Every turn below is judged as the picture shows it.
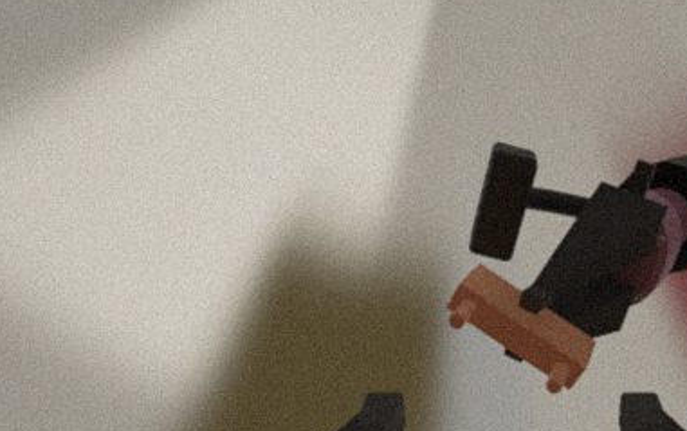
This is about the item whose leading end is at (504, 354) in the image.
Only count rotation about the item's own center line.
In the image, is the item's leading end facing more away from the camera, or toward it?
Toward

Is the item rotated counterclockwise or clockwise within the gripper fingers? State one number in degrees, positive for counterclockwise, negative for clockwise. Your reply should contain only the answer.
-15
